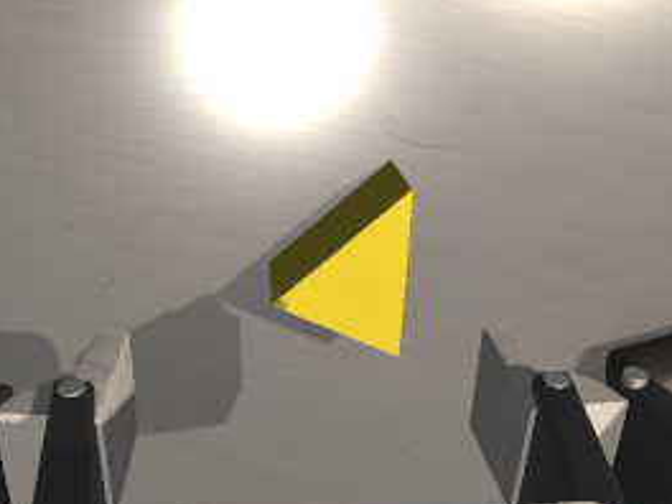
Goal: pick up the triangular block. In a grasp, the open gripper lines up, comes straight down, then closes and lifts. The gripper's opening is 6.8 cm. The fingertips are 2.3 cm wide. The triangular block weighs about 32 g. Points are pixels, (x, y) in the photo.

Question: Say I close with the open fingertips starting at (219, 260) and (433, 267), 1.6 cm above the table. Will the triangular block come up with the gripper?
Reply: Yes.
